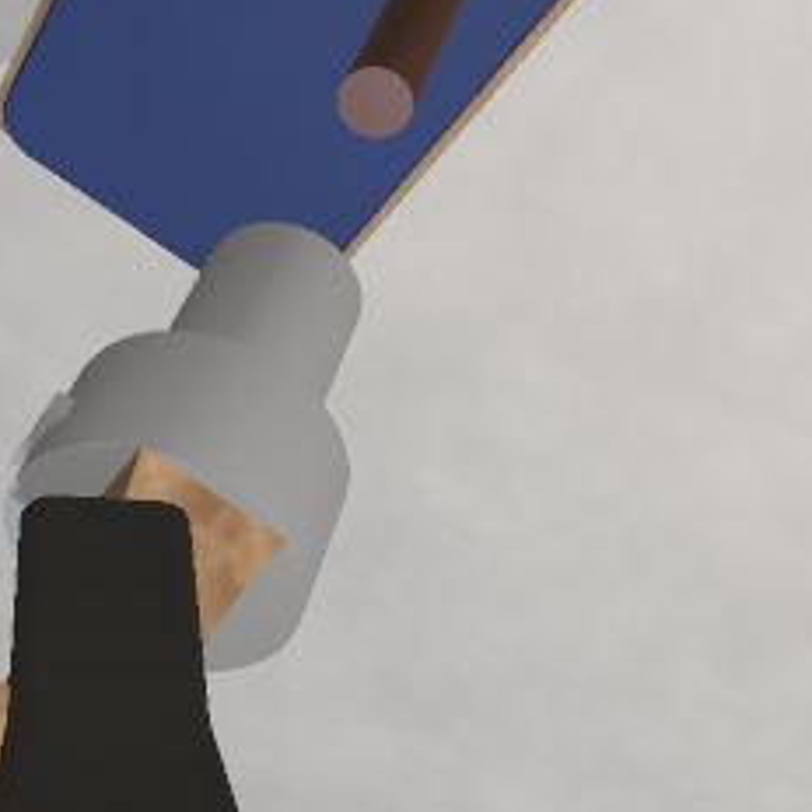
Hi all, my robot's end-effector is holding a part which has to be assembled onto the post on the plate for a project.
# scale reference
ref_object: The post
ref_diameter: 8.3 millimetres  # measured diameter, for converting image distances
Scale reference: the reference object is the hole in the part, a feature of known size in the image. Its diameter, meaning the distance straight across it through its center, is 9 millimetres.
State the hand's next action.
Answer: It's lined up and straight, so slide it straight on.
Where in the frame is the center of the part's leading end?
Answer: (283, 290)
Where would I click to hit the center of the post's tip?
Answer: (374, 103)
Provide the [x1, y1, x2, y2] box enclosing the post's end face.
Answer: [337, 67, 413, 137]
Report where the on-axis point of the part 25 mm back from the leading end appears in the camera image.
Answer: (194, 470)
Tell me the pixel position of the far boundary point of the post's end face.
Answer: (359, 134)
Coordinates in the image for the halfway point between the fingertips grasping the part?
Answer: (86, 677)
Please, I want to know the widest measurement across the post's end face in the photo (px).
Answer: 77 px
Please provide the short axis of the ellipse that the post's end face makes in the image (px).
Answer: 70 px
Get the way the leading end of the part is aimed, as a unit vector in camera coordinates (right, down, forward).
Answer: [0.38, -0.65, 0.66]
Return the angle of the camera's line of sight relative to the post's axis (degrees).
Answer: 29.5°
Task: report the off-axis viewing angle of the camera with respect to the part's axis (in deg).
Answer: 38.2°
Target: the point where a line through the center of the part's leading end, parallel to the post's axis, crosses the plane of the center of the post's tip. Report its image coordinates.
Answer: (374, 104)
